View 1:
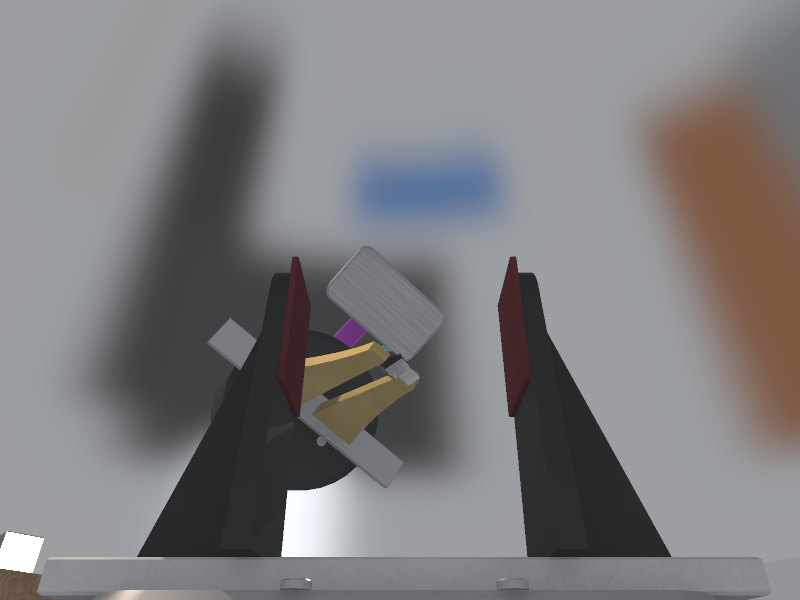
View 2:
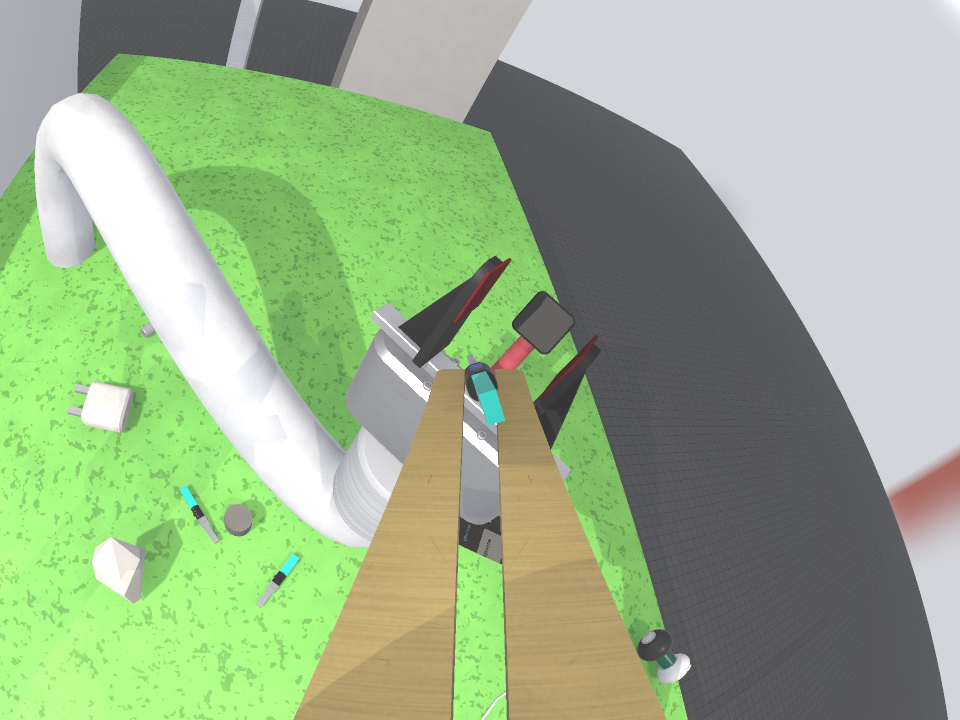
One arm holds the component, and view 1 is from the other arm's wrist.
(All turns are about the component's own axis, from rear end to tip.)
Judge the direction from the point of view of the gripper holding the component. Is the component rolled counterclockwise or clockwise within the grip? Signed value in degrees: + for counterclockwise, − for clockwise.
17
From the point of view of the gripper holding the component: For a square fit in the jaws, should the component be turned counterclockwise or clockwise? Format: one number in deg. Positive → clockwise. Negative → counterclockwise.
17
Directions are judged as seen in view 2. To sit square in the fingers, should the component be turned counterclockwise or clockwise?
clockwise
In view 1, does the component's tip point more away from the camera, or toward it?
toward
